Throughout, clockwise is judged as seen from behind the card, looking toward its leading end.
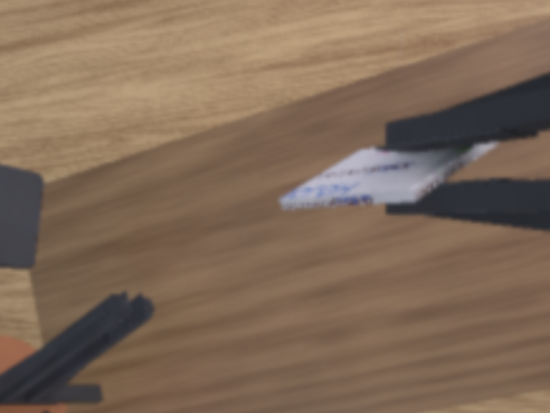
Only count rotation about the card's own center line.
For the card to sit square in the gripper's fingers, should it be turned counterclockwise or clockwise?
Clockwise
